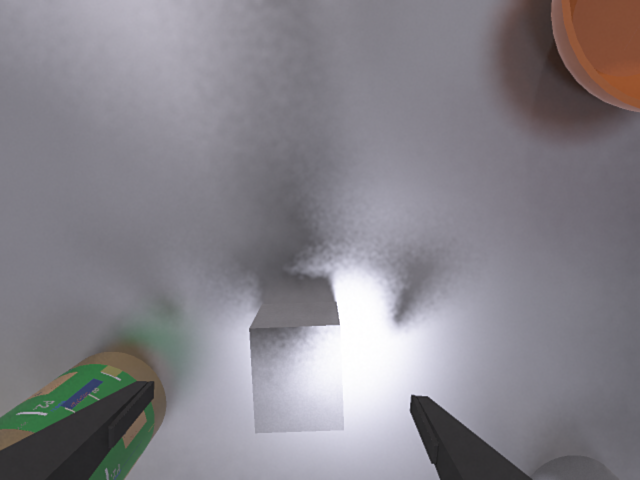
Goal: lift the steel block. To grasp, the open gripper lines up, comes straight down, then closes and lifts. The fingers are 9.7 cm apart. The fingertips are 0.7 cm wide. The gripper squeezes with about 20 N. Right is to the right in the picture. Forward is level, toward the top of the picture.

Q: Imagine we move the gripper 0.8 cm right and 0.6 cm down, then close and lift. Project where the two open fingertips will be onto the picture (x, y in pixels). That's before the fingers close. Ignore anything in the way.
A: (180, 381) and (425, 394)

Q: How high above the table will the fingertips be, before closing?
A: 4.1 cm

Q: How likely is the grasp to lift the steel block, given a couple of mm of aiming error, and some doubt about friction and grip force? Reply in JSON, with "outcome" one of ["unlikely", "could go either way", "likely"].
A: {"outcome": "unlikely"}
